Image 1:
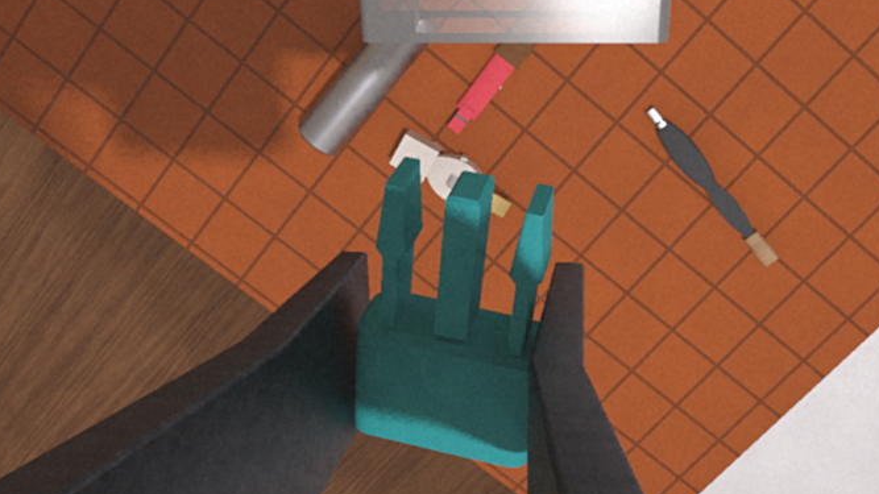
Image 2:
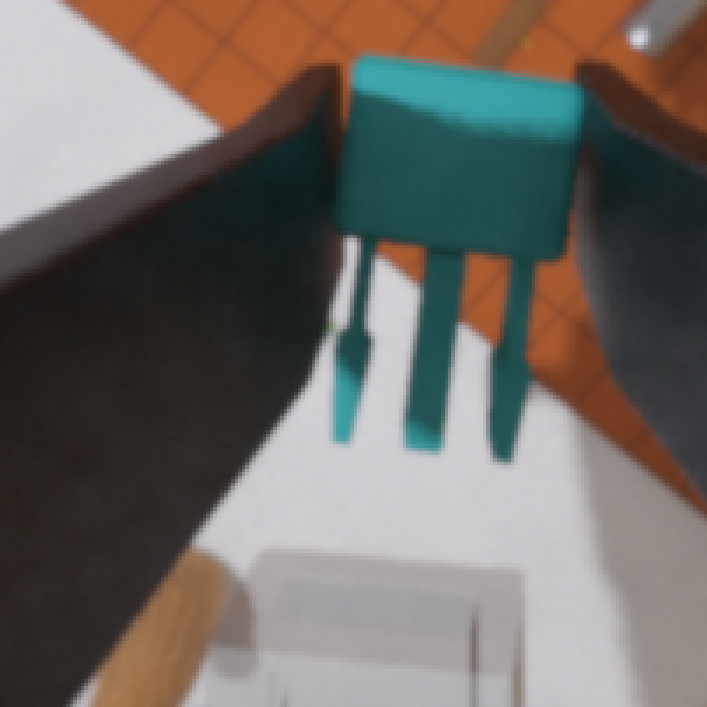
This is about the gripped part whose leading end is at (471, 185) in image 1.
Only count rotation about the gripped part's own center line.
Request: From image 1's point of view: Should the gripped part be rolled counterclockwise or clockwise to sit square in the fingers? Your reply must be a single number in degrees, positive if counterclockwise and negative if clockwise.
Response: 4
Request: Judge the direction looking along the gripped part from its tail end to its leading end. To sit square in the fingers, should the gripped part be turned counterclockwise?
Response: no
